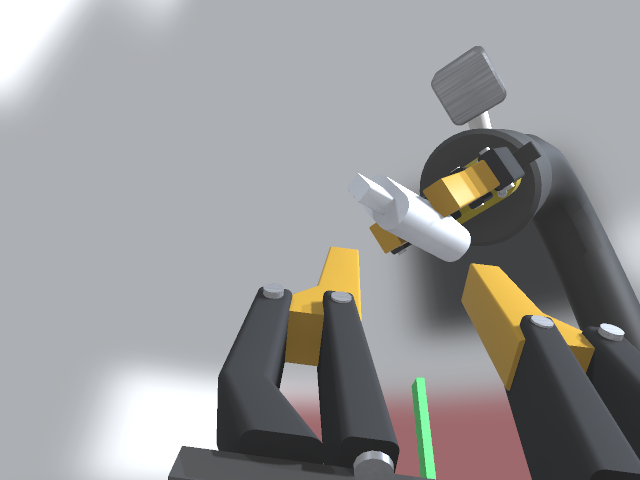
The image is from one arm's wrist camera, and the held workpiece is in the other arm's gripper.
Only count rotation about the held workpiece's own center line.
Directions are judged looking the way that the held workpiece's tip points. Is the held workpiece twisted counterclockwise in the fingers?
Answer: no
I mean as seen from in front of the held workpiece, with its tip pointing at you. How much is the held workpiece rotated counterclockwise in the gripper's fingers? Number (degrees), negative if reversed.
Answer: 23
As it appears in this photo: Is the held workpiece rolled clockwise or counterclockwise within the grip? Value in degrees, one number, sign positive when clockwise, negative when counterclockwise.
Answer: -23
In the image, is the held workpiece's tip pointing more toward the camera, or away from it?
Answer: toward
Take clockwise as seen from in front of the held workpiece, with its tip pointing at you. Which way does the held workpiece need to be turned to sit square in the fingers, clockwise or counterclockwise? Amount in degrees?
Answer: 23° clockwise
